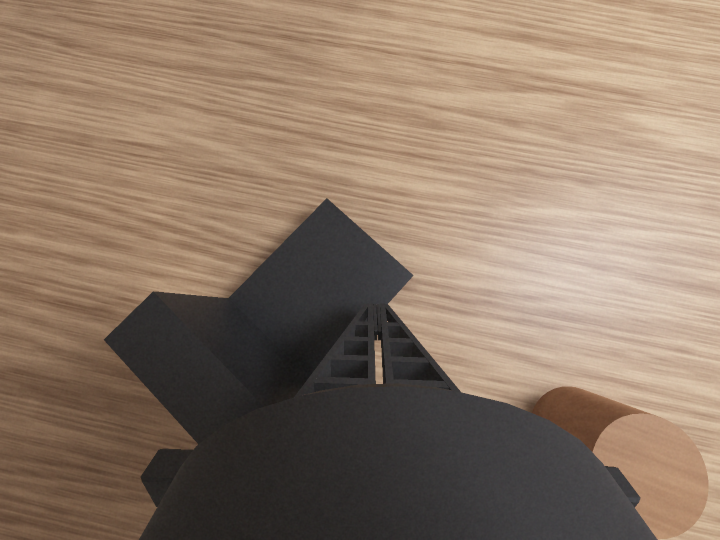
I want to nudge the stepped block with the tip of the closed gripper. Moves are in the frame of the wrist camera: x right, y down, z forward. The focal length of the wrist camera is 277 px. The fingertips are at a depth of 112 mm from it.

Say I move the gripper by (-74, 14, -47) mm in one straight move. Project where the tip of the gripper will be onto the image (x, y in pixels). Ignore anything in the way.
(72, 397)

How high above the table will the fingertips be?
69 mm

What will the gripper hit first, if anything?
The stepped block
